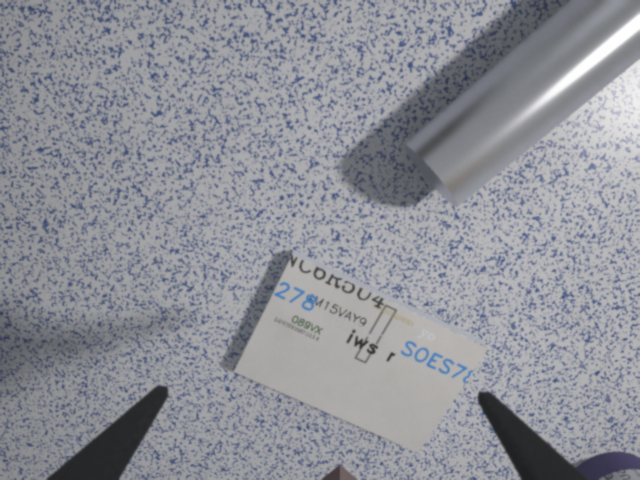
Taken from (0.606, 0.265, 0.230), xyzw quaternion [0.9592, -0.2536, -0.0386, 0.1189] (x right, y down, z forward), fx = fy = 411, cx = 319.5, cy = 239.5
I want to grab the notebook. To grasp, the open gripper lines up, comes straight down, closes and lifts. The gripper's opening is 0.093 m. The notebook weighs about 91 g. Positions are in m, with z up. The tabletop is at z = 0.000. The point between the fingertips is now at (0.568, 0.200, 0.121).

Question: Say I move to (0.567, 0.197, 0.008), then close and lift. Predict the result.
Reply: It slips out as the fingers close.

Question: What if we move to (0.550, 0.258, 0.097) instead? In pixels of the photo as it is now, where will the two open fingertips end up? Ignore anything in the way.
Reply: (52, 236) and (329, 240)

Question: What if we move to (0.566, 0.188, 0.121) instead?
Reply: (183, 422) and (486, 427)

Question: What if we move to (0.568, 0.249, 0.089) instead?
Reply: (122, 228) and (385, 231)

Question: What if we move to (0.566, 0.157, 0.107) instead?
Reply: (245, 460) and (506, 465)
